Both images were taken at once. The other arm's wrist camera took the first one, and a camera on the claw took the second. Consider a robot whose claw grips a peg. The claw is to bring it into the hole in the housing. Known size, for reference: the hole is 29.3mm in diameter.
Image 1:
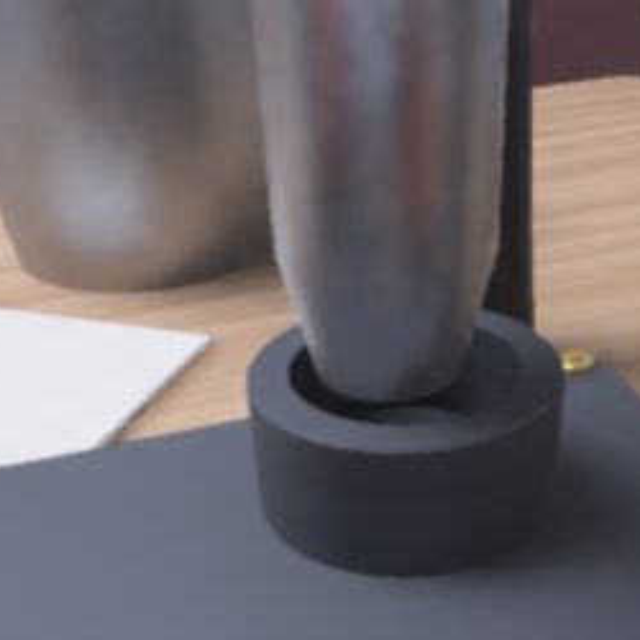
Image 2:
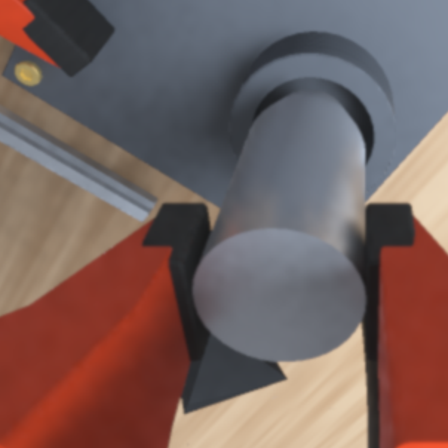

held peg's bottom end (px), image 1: [389, 366]
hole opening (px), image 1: [404, 366]
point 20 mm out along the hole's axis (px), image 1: [401, 203]
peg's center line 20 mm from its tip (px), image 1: [384, 198]
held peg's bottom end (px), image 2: [310, 125]
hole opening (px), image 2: [313, 137]
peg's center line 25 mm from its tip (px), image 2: [301, 176]
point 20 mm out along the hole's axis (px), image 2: [306, 177]
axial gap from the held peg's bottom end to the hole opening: 1.7 mm
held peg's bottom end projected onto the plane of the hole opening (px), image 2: [311, 122]
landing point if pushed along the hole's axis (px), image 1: [389, 379]

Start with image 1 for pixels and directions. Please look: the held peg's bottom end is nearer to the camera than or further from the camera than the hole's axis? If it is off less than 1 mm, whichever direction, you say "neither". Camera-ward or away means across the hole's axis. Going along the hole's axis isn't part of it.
nearer

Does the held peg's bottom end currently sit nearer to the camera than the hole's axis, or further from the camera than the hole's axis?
nearer

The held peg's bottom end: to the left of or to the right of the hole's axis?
left

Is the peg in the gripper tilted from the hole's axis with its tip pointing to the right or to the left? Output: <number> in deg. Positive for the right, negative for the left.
0

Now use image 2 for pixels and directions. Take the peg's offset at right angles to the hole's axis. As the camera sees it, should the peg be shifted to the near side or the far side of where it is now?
the far side
